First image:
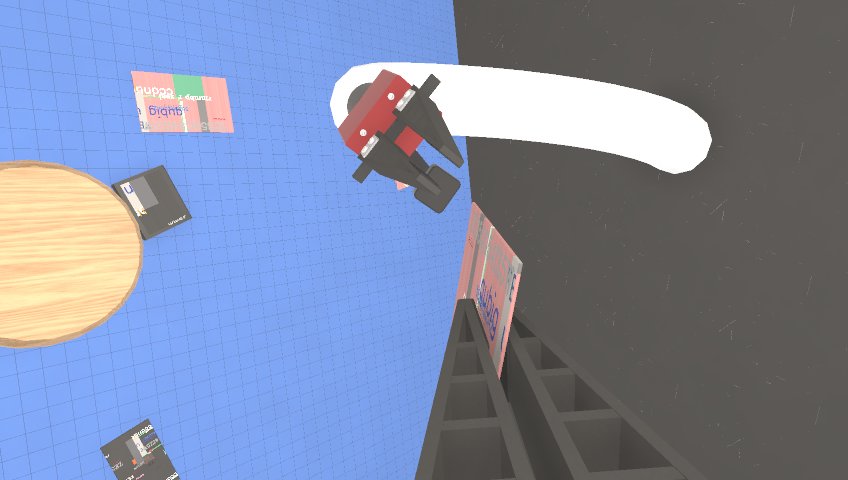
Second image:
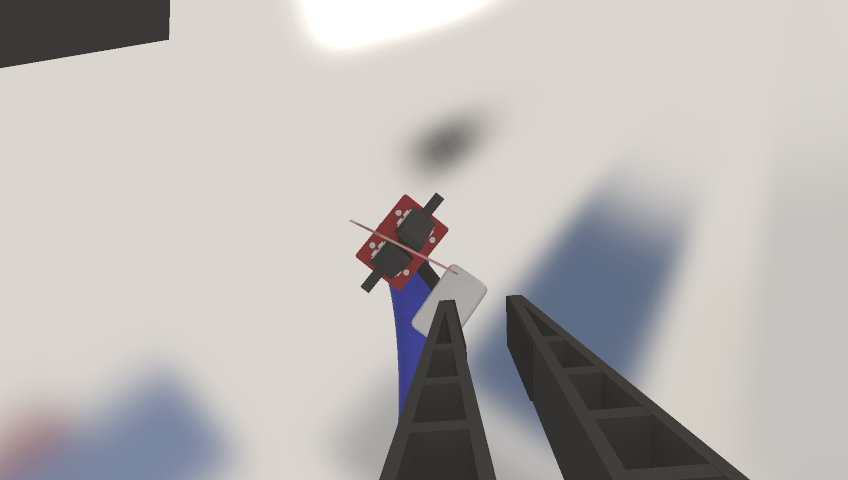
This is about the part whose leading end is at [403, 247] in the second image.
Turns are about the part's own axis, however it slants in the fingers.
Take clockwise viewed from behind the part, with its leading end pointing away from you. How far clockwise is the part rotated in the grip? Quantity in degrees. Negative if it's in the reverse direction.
+12

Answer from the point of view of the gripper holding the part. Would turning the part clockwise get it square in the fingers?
no
